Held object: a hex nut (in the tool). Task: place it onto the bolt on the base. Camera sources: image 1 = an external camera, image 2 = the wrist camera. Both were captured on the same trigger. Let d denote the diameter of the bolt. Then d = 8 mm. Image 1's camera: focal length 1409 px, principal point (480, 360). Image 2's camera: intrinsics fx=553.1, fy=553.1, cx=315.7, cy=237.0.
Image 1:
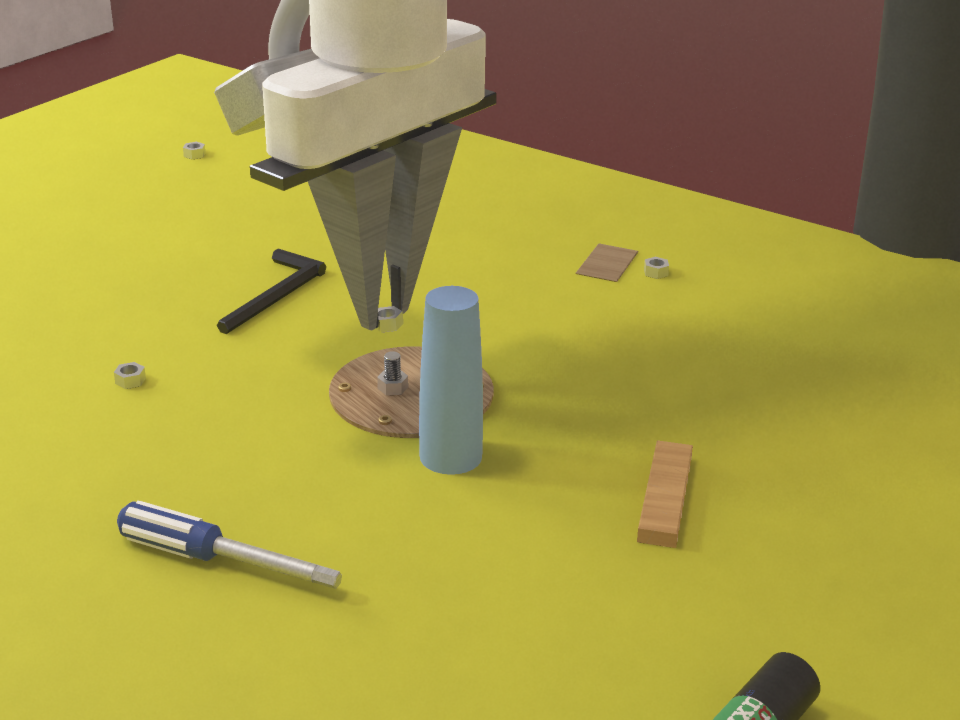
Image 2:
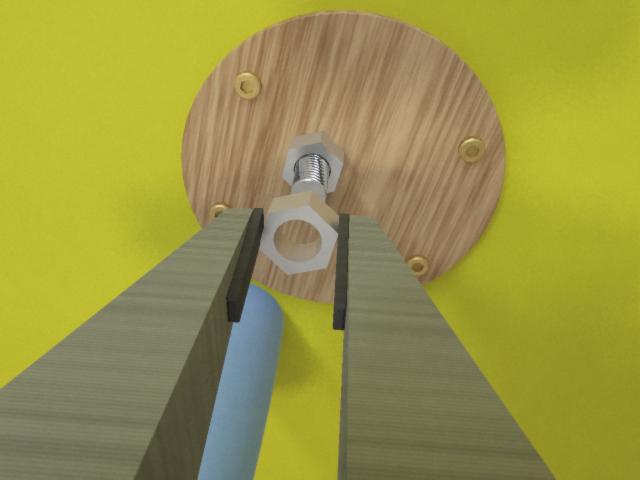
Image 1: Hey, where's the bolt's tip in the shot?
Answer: (392, 355)
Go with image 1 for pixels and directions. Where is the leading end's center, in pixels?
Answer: (388, 325)
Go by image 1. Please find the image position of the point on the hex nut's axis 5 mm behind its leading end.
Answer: (387, 316)
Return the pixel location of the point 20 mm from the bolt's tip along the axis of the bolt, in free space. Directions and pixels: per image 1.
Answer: (391, 318)
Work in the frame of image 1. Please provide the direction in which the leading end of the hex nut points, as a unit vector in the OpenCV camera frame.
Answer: [0.07, 0.87, 0.48]
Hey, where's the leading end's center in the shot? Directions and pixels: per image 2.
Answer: (302, 224)
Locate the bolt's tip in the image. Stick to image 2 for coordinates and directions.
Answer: (308, 195)
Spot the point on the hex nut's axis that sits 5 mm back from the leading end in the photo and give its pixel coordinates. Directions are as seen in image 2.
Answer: (298, 236)
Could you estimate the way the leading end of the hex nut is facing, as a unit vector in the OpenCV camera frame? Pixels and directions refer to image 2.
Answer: [0.09, -0.47, 0.88]
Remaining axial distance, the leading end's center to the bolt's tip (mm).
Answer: 15 mm
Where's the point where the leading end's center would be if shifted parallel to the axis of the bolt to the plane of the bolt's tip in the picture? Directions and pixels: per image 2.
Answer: (308, 185)
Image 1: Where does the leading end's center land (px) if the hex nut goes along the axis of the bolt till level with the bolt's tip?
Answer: (388, 353)
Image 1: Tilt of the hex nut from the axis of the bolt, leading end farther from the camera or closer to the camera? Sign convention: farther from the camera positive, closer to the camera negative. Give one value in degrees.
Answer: -2
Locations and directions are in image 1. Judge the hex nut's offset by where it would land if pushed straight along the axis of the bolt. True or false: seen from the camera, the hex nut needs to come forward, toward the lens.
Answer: True
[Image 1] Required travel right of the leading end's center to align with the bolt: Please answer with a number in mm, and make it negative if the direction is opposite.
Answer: 2
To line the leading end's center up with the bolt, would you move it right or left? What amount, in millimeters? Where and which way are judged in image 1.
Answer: Right, 2 mm
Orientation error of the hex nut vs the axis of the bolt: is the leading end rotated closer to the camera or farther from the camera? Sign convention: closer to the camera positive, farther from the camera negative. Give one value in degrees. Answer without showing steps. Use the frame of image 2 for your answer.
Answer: -5
